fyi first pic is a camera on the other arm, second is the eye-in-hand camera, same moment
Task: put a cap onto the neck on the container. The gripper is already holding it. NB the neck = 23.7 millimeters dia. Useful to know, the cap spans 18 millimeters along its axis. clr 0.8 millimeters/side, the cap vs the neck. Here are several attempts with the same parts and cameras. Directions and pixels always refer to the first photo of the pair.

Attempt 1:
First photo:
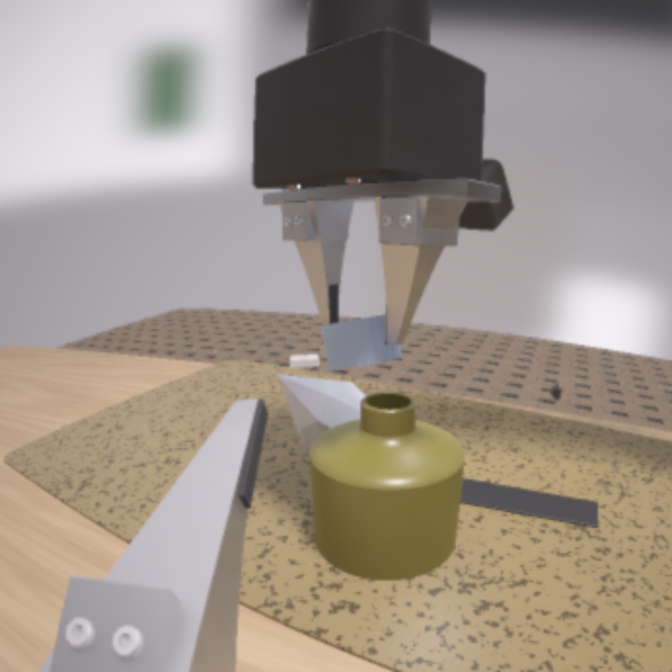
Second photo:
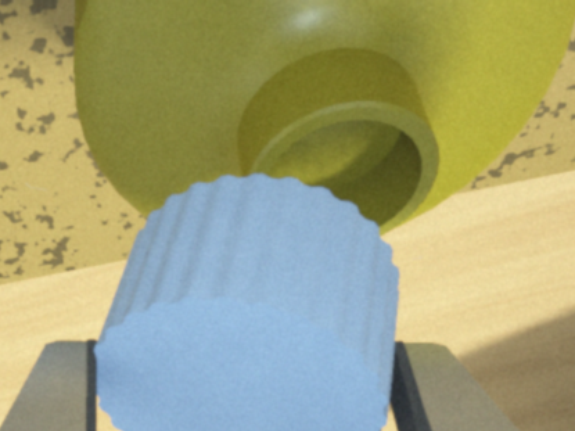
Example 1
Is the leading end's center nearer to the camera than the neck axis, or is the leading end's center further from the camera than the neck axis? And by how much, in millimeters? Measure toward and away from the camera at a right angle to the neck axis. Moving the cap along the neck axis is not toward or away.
6.3 mm further
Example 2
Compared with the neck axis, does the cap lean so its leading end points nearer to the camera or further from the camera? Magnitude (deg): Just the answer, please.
12 degrees nearer
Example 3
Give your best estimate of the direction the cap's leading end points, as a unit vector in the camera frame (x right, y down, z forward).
[0.16, 0.96, 0.24]

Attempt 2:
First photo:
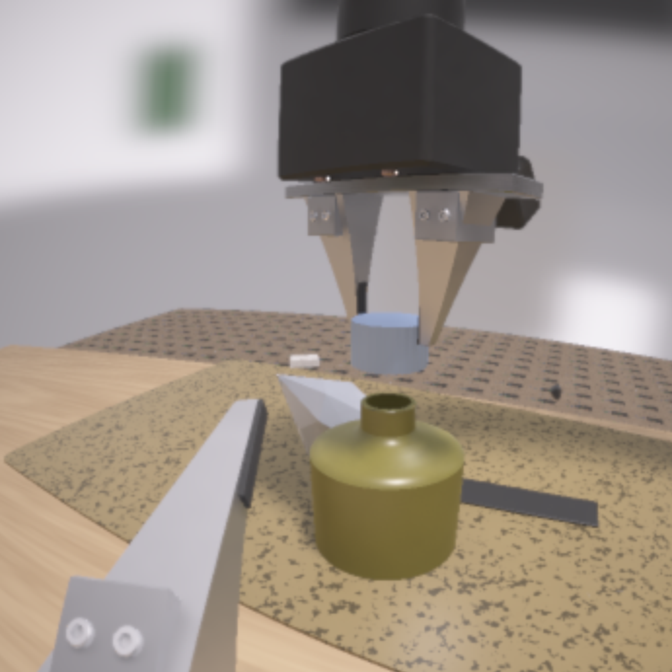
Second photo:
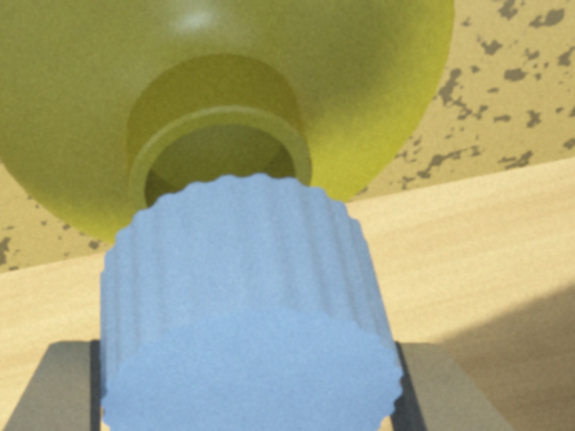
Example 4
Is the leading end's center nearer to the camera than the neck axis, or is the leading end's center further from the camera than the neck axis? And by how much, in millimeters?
0.0 mm
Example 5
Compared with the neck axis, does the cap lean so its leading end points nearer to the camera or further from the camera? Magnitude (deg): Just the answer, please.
0 degrees
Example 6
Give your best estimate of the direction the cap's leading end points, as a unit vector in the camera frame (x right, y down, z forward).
[-0.03, 0.90, 0.43]

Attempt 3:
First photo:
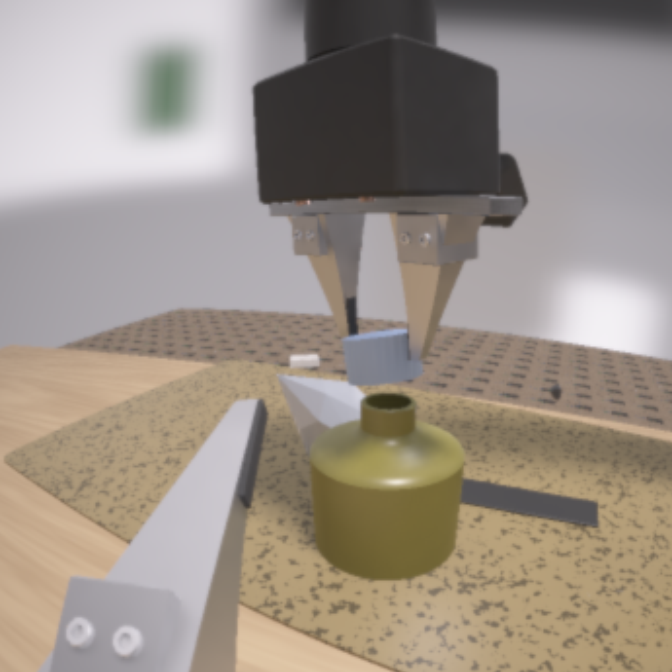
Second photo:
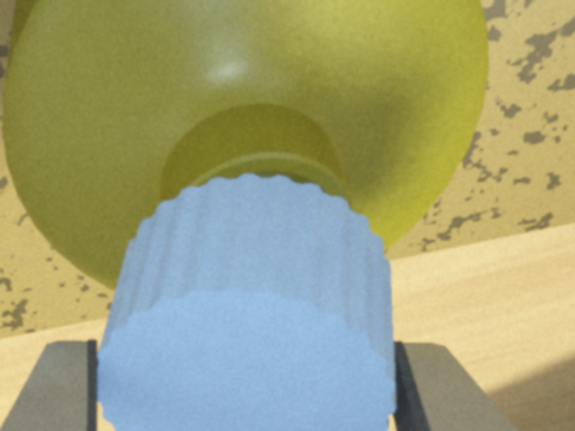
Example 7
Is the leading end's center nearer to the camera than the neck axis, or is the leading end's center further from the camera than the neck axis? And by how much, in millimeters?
1.4 mm further
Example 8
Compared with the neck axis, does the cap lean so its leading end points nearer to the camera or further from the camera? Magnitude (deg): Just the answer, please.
8 degrees nearer
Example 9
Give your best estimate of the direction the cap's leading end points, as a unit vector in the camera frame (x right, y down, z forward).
[0.12, 0.95, 0.30]

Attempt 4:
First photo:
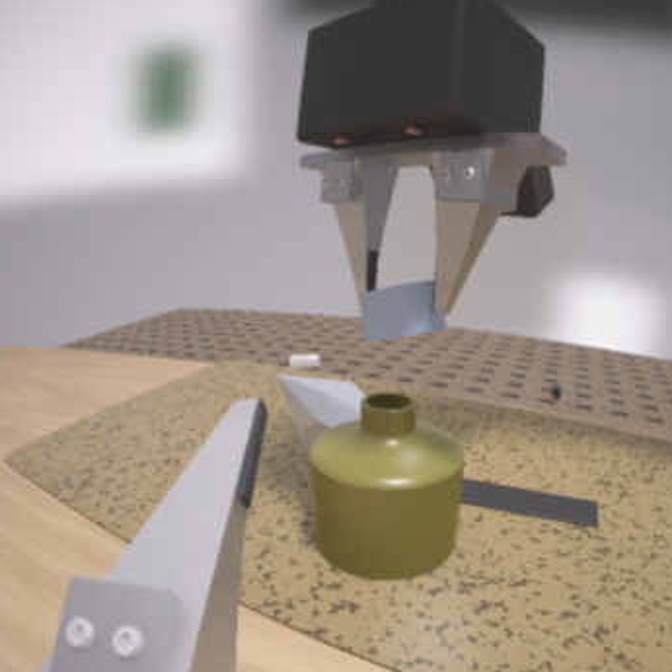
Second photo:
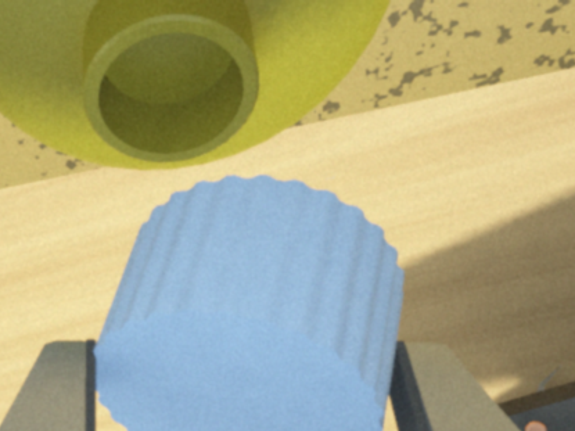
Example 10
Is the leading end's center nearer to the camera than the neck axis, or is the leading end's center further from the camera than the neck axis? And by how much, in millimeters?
7.1 mm nearer
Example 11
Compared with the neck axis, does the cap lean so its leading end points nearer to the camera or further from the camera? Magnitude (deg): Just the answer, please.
12 degrees nearer
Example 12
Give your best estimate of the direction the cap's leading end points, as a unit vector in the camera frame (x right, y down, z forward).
[0.18, 0.96, 0.23]
